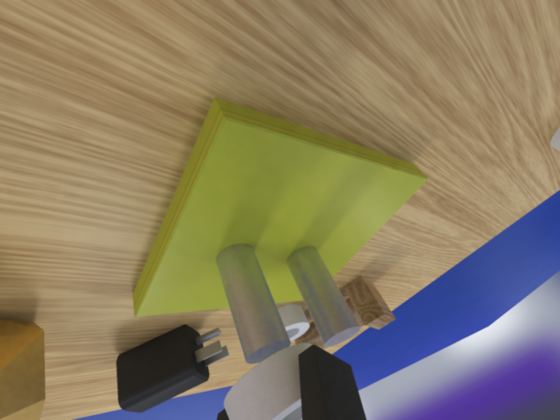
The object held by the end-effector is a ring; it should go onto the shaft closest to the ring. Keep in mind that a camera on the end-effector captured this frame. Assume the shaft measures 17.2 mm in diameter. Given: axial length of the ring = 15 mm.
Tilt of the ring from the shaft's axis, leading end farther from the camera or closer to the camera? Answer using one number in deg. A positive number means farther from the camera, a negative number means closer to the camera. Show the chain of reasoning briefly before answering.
If it were straight, the ring would be seen about 78° from end-on
It's seen about 74° from end-on
Its back end leans 78 - 74 = 4° closer to the camera, so its leading end points farther from the camera
Answer: +4

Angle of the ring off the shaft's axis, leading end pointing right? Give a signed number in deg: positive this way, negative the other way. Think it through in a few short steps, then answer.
Leading end at (271, 375)
10 mm back along its center line: (285, 403)
If it were straight, that would be at (281, 406)
The difference has a component of 4.9 px right
At about 3.02 px/mm, that's 4.9 / 3.02 = 1.6 mm
Its back end leans asin(1.6 / 10) = 9° that way, so its leading end points left
Answer: -9

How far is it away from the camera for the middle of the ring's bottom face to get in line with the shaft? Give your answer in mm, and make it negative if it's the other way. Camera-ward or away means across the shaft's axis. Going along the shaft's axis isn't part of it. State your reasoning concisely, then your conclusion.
Leading end at (271, 375), shaft at (268, 352)
Gap along the axis ≈ 6.3 mm
Pushed straight on, it lands at (265, 358)
Its miss has a component of 4.1 px farther from the camera
Scale that way ≈ 0.79 px/mm
Offset = 4.1 / 0.79 = 5.2 mm
Answer: -5.2

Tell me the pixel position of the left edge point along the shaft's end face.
(246, 362)

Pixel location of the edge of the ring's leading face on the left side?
(224, 406)

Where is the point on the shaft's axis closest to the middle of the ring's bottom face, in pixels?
(275, 370)

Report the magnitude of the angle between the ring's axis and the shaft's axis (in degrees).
10 degrees
